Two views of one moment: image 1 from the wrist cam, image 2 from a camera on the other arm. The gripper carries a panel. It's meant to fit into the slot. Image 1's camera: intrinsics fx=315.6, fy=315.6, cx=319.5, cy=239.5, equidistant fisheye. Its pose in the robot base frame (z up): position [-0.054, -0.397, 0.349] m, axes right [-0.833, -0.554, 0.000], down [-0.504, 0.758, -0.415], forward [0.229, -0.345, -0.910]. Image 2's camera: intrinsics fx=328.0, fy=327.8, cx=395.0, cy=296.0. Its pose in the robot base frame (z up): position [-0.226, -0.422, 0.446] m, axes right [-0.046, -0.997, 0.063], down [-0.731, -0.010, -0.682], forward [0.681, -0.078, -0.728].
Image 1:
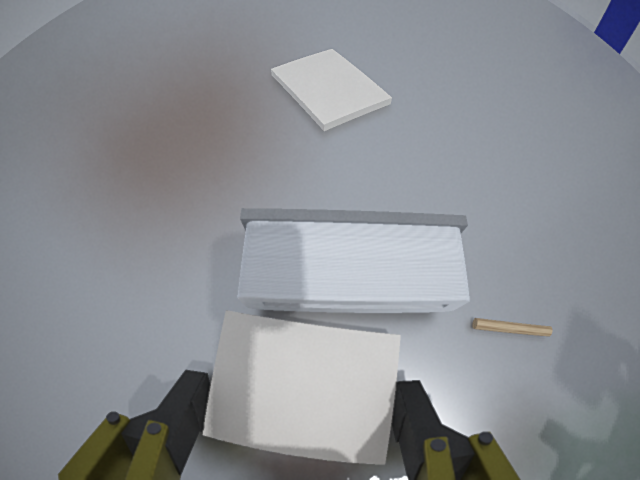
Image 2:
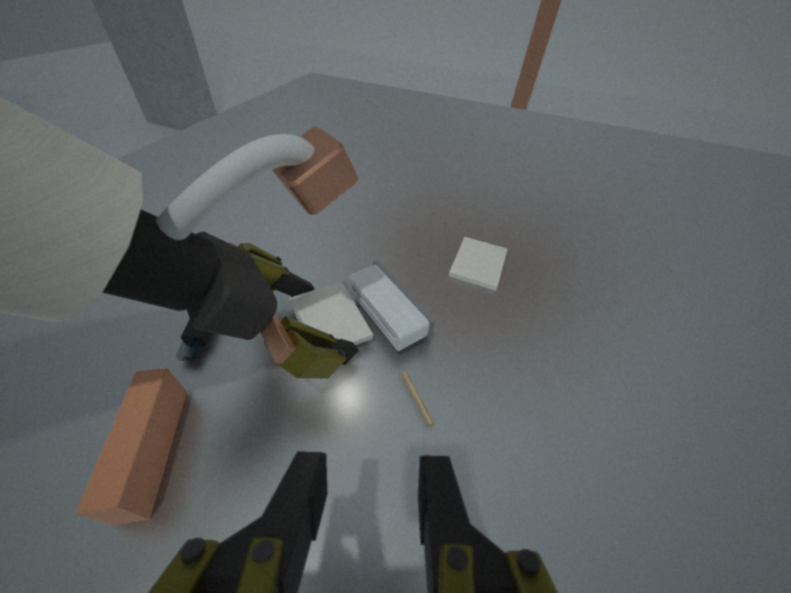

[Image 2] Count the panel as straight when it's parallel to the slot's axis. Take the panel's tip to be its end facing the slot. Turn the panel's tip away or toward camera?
away
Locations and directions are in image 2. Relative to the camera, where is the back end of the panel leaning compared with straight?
Away from the camera
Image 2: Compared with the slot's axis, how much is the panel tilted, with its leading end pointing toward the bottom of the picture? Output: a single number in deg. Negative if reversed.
5.3
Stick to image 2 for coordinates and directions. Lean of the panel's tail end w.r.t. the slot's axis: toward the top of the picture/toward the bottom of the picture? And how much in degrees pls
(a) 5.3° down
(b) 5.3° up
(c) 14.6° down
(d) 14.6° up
b
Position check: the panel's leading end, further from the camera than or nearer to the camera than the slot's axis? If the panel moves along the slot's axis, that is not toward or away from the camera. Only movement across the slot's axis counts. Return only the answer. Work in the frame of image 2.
further
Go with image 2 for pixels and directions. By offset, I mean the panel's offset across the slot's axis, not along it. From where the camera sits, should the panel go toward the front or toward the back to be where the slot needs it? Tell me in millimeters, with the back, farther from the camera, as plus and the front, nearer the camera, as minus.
-16.7 mm
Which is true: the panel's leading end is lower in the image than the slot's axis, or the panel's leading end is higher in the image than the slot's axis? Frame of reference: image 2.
higher
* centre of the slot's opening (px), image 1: (357, 306)
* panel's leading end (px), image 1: (312, 325)
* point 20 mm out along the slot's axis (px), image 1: (357, 364)
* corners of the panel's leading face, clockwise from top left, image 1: (225, 309), (400, 334), (397, 336), (229, 312)
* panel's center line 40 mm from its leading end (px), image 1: (295, 432)
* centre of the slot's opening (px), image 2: (371, 310)
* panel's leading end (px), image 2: (356, 308)
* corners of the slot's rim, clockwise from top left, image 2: (351, 284), (394, 336), (394, 341), (352, 288)
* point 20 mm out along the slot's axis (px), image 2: (350, 321)
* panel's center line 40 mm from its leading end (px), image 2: (310, 324)
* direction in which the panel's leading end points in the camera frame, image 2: [0.88, -0.30, 0.37]
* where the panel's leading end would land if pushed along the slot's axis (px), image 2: (362, 305)
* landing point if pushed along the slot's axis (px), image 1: (312, 311)
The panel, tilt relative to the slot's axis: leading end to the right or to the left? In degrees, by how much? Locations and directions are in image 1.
right, 6.4°
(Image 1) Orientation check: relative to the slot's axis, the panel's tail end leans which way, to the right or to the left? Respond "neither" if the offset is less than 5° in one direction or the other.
left
